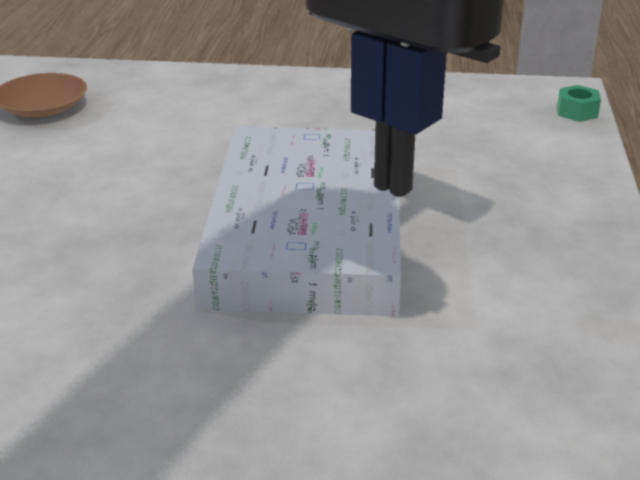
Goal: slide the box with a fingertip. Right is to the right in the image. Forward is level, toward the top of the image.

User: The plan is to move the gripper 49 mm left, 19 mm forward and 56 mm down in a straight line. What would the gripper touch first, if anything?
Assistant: The box
